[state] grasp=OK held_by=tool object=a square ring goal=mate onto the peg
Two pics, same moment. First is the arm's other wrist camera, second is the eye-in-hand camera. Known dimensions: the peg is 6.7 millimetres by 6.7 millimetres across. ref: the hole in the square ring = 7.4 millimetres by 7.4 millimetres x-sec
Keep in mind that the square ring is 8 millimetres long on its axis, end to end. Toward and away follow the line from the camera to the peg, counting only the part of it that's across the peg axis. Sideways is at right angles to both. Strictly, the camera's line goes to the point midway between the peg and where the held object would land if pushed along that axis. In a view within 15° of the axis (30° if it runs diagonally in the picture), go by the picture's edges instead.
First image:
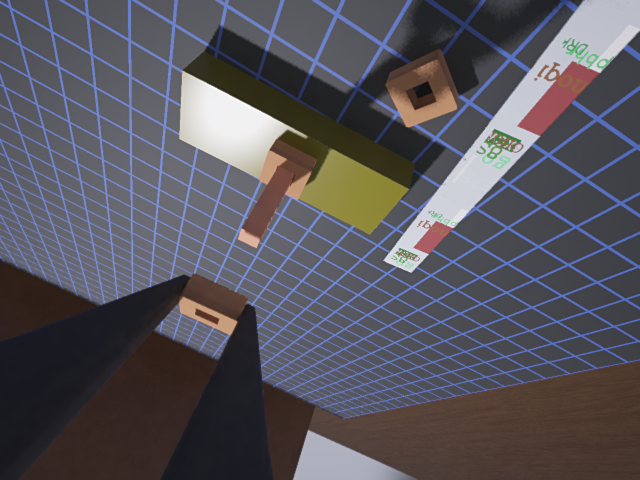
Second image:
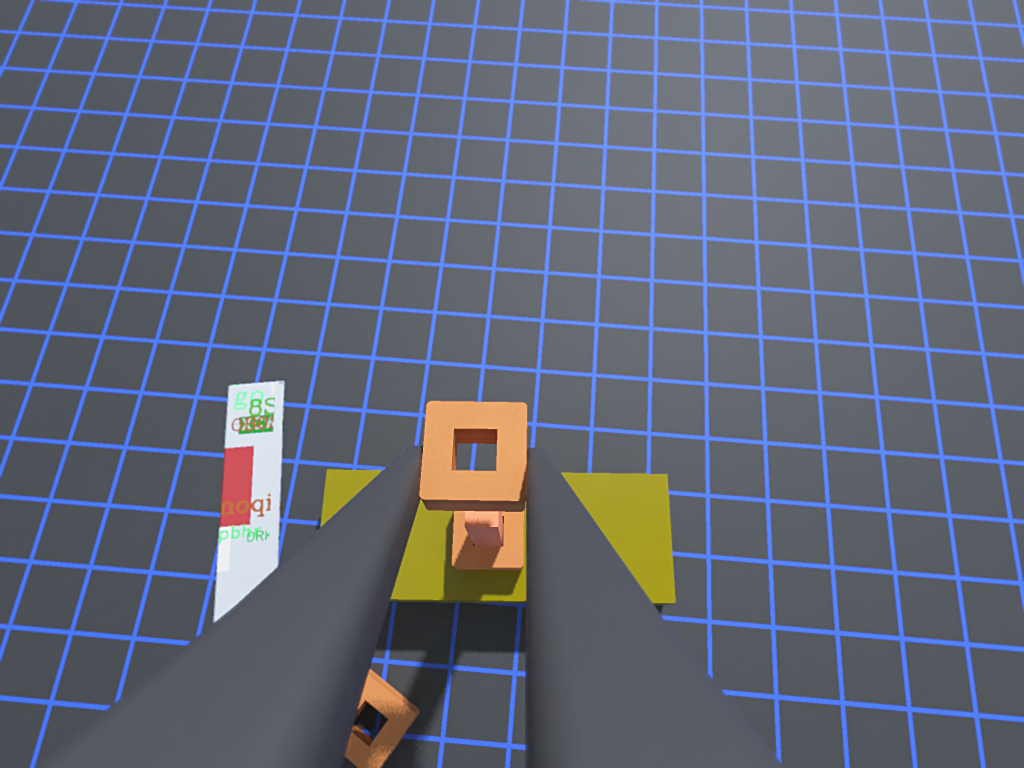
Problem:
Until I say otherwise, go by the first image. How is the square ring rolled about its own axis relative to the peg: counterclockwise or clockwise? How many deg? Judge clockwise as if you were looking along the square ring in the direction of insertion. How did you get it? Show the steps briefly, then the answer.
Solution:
Across its leading end, its midline runs from [192, 282] to [244, 306]
Matched to the peg, that would run from [192, 282] to [244, 306]
So it's rolled about 0°
Answer: 0 deg
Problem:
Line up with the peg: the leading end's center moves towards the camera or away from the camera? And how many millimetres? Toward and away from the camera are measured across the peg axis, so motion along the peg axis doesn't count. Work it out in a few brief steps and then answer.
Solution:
Leading end at [219, 294], peg at [249, 238]
Gap along the axis ≈ 19.7 mm
Pushed straight on, it lands at [246, 245]
Its miss has a component of 7.9 px away from the camera
Scale that way ≈ 1.6 px/mm
Offset = 7.9 / 1.6 = 4.9 mm
Answer: Towards, 4.9 mm
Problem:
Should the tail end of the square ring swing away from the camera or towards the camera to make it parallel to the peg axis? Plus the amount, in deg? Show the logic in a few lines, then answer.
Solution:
Leading end at [219, 294]
10 mm back along its center line: [202, 324]
If it were straight, that would be at [202, 323]
The difference has a component of 1.0 px away from the camera
At about 1.14 px/mm, that's 1.0 / 1.14 = 0.9 mm
Its tail end leans asin(0.9 / 10) = 5° that way, so its leading end points towards the camera
Answer: Towards, 5 deg
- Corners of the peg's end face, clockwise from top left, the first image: [241, 228], [260, 237], [256, 248], [238, 239]
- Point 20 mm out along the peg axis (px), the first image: [220, 289]
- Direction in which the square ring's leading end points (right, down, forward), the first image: [0.32, -0.78, 0.53]
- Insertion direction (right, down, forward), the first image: [0.30, -0.74, 0.60]
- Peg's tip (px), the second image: [481, 509]
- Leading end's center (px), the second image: [477, 463]
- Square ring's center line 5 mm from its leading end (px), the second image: [475, 454]
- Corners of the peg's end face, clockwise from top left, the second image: [465, 492], [498, 493], [498, 527], [464, 526]
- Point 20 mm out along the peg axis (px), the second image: [475, 491]
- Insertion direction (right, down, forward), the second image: [0.00, 0.35, 0.94]
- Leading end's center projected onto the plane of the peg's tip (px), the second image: [482, 485]
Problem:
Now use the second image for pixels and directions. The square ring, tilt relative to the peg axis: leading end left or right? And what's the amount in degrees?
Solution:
0 deg
